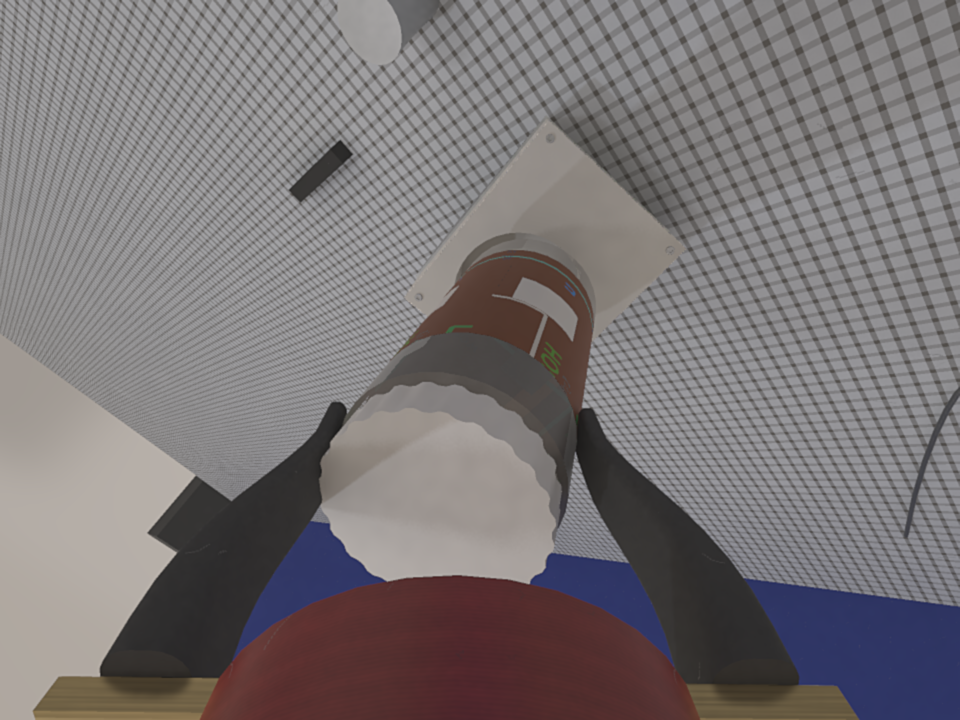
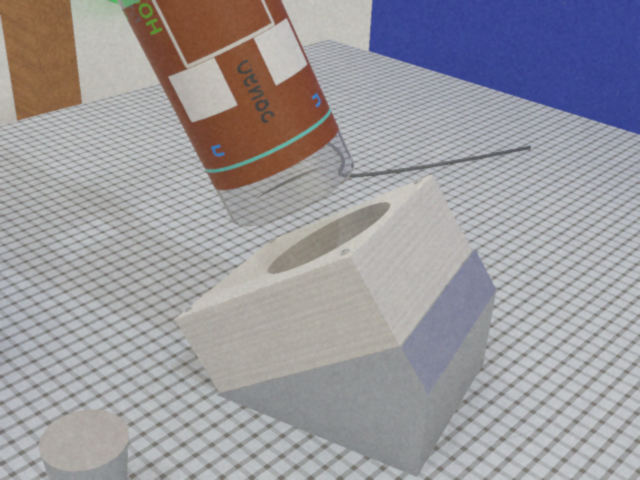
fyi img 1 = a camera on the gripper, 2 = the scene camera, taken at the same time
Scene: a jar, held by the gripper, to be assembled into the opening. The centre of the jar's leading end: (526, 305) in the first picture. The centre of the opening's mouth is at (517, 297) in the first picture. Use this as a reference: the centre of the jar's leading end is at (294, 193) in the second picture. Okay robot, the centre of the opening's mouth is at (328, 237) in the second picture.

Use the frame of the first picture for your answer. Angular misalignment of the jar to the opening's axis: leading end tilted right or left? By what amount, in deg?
9° right

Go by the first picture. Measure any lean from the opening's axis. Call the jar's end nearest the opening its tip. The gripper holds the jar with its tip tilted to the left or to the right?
The tip is tilted to the right.

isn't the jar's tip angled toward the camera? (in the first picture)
yes

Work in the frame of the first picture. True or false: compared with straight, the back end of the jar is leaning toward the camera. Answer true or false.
false

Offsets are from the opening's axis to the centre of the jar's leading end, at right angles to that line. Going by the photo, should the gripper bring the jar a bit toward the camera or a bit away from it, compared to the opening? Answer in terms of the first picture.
A bit away from the camera, 3.9 mm.

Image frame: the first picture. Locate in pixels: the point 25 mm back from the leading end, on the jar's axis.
(517, 326)

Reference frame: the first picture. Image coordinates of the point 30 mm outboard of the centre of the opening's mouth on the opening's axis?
(516, 317)

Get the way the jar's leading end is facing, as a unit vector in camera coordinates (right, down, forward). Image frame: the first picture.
[0.23, -0.44, 0.87]

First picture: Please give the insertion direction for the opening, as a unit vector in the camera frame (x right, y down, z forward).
[0.08, -0.40, 0.91]

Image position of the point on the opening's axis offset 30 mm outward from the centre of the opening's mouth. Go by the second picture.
(296, 179)

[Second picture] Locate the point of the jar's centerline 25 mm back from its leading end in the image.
(270, 145)

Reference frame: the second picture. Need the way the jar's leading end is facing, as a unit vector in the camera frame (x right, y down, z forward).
[0.41, 0.85, 0.33]

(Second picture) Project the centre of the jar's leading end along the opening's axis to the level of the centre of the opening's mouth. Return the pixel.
(319, 239)

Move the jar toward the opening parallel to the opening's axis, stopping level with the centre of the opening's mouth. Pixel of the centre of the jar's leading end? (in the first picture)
(526, 290)
